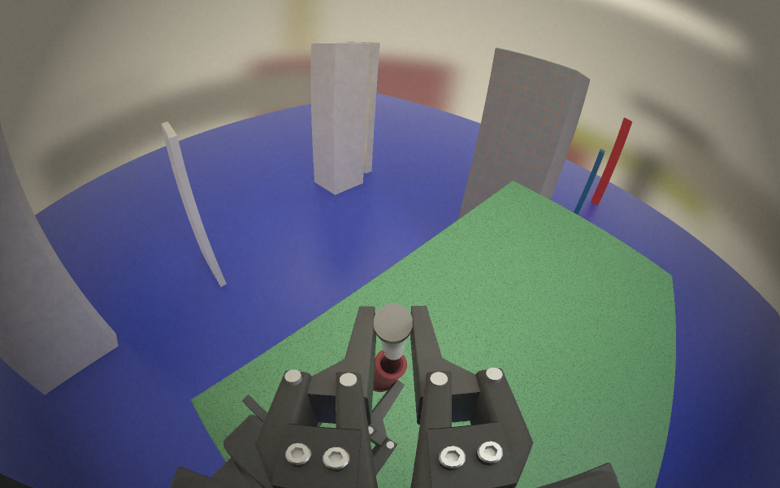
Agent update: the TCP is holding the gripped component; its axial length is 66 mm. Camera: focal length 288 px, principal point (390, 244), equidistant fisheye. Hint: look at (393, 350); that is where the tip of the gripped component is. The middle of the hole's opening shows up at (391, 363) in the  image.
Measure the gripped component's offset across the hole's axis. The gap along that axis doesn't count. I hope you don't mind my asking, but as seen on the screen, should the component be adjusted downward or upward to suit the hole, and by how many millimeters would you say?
Downward, 4.0 mm
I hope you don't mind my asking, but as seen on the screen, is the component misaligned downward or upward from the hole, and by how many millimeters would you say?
Upward, 4.0 mm
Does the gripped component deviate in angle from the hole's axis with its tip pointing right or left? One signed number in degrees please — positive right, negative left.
+13
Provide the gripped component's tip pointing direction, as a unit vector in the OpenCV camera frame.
[0.01, 0.50, 0.87]
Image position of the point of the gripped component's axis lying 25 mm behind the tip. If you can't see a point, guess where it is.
(393, 342)
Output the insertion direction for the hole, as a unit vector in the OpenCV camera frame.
[-0.22, 0.62, 0.75]
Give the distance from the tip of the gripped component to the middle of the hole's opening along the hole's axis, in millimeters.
13.2
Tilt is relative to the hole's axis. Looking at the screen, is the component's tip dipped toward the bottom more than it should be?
No
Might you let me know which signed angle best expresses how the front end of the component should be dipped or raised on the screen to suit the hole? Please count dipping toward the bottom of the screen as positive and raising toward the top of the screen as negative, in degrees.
+10°
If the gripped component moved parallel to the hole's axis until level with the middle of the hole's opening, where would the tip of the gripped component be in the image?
(388, 357)
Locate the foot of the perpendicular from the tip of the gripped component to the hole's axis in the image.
(396, 357)
